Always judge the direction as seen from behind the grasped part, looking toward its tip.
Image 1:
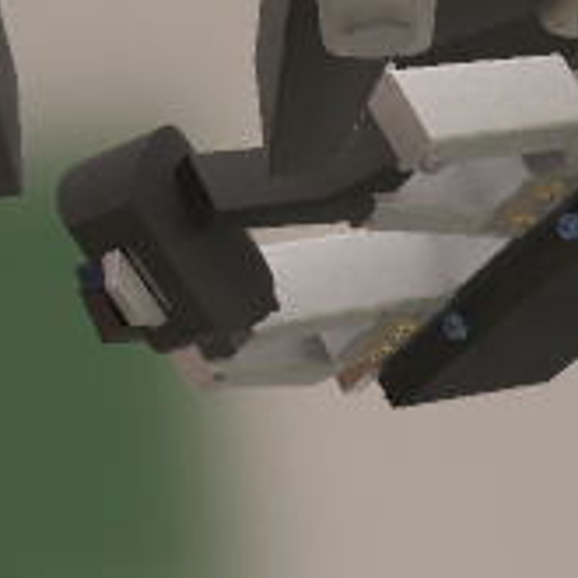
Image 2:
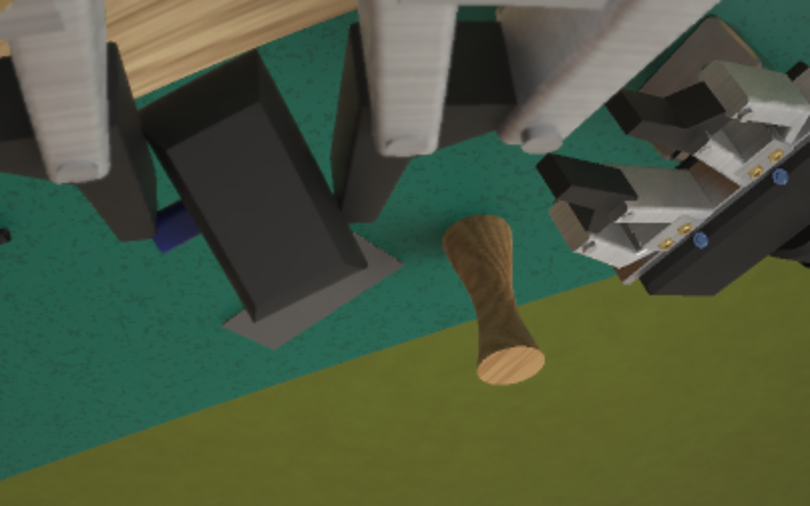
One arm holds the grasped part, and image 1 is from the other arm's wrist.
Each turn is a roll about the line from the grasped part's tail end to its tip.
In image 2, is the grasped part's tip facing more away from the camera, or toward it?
away
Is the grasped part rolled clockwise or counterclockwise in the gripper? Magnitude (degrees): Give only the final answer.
counterclockwise, 24°
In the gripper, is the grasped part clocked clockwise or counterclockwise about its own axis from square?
counterclockwise
